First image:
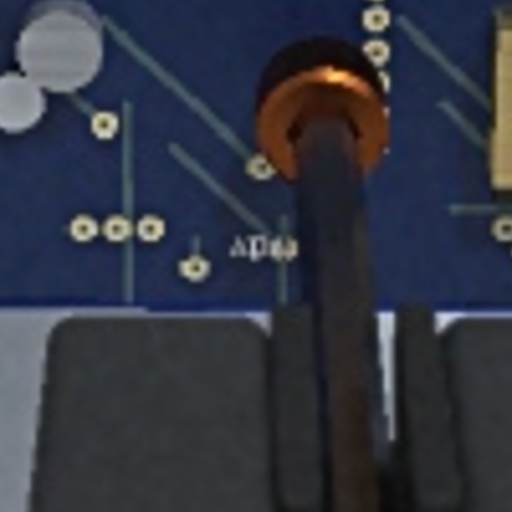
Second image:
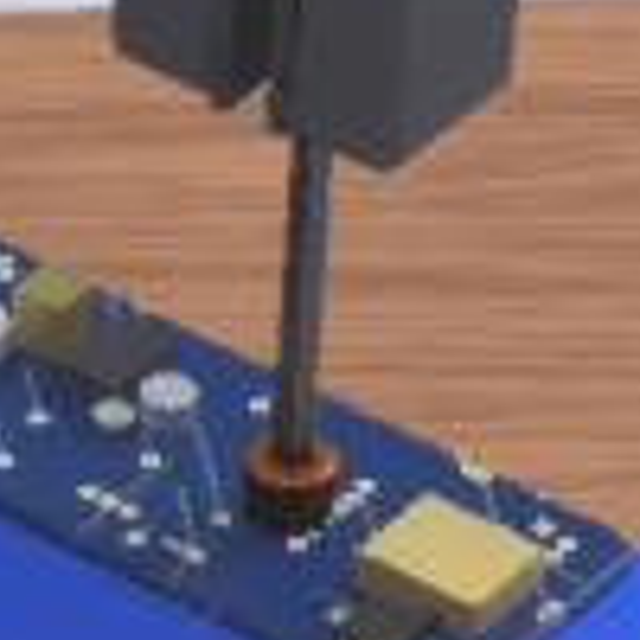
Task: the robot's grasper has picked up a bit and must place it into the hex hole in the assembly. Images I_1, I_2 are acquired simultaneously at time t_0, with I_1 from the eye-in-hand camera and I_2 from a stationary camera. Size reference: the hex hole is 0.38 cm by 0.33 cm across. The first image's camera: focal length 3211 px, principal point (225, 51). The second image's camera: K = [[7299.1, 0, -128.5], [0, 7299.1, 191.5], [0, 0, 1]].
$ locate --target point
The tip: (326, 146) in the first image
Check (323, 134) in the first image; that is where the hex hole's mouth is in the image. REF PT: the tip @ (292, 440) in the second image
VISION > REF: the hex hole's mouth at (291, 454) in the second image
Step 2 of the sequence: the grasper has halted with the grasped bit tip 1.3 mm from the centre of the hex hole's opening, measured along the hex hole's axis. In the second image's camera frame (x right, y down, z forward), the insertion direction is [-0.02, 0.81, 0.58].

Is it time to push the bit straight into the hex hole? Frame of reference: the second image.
Yes. It's lined up and straight, so guide it straight in.
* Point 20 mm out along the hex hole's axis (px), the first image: (336, 310)
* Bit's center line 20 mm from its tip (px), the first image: (340, 324)
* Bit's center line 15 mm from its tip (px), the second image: (304, 269)
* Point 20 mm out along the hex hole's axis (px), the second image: (306, 225)
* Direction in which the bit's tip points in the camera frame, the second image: [-0.02, 0.82, 0.58]
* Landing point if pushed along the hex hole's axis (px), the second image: (291, 455)
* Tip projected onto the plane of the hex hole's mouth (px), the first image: (325, 135)
